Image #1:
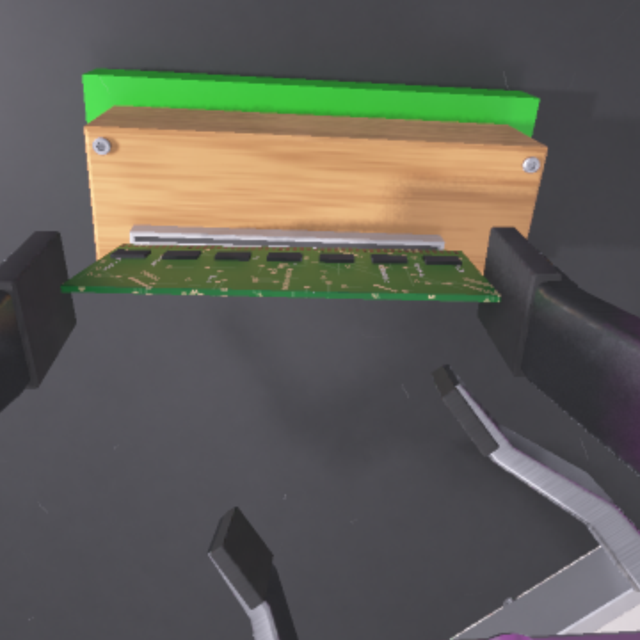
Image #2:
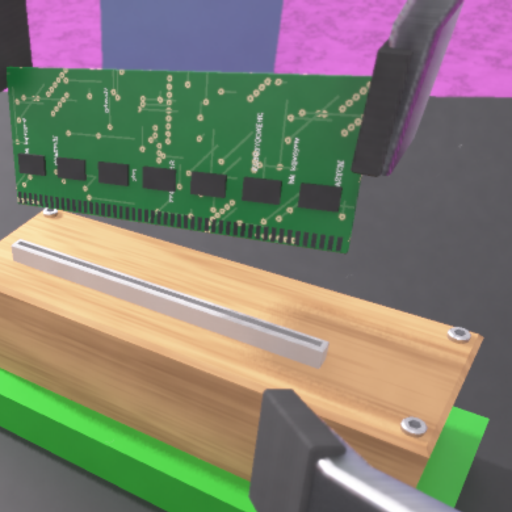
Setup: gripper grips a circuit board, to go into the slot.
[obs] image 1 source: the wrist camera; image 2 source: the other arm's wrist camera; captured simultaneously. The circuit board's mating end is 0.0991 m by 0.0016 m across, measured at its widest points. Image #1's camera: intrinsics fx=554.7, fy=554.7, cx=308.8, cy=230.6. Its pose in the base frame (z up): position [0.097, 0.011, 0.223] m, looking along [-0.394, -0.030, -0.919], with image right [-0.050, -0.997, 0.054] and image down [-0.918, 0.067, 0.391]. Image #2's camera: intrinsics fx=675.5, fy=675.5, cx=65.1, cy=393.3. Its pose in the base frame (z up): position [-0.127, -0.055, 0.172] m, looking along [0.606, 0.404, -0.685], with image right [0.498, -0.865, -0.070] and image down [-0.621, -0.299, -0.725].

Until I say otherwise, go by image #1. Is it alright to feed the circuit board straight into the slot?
No. Swing the circuit board's tail end 5.0° to the right and 10.3° further from the camera, pivoting on its leading end. Roll it 2.8° clockwise, as seen from its tail end. Move the circuit board 5.9 mm further from the camera. Then guide it straight in.
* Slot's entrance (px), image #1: (290, 243)
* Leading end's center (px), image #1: (289, 249)
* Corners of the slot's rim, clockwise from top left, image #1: (140, 236), (434, 245), (433, 251), (141, 241)
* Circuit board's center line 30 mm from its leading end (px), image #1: (280, 281)
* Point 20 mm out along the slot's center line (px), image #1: (291, 272)
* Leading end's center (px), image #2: (161, 225)
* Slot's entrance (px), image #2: (151, 287)
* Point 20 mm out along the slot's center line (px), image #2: (153, 225)
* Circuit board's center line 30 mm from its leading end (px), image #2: (164, 108)
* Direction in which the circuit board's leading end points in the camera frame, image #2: [0.05, 0.85, 0.53]
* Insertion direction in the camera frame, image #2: [0.07, 0.72, 0.69]
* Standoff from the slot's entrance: 16.9 mm
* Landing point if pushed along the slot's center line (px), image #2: (160, 276)
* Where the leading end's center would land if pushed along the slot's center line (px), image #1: (288, 227)

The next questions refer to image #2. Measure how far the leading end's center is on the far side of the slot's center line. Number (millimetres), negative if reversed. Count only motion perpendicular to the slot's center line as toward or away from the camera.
+5.4

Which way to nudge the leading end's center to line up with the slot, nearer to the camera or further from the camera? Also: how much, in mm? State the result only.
Nearer, 5.4 mm
